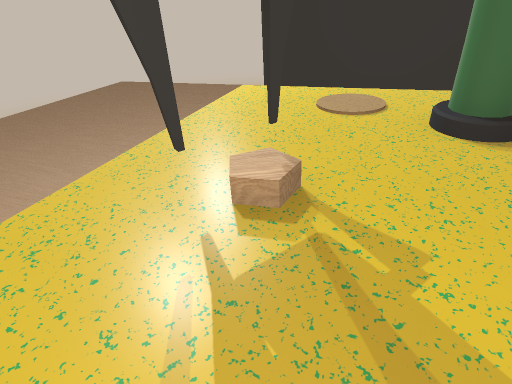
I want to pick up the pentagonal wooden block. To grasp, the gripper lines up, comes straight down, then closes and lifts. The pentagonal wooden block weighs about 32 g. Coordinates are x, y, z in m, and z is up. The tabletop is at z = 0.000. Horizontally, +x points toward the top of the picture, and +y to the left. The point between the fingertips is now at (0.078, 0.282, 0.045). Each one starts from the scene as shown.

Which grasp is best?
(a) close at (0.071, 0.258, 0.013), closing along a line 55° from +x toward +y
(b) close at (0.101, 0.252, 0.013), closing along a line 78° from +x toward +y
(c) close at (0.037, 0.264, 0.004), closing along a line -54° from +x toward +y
(a)

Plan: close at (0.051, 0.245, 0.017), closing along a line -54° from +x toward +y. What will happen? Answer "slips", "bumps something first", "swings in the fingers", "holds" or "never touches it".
slips

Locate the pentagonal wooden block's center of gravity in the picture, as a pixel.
(262, 176)
